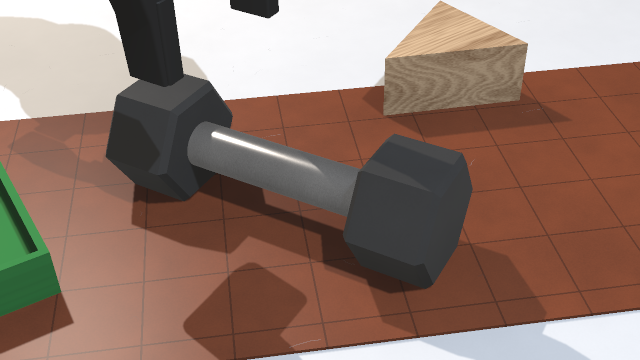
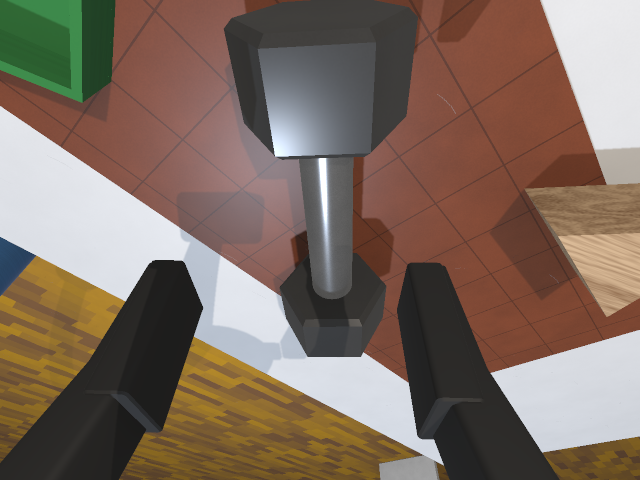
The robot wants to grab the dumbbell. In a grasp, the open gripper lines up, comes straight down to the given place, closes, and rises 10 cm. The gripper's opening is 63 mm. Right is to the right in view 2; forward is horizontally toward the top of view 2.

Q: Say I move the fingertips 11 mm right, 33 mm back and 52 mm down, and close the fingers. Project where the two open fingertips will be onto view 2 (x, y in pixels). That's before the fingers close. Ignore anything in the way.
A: (266, 245) and (398, 246)

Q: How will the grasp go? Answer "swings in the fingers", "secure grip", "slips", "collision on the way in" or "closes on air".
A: closes on air

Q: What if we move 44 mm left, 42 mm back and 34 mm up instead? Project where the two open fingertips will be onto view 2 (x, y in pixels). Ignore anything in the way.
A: (61, 447) and (255, 452)

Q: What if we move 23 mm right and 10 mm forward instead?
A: (266, 264) and (490, 266)
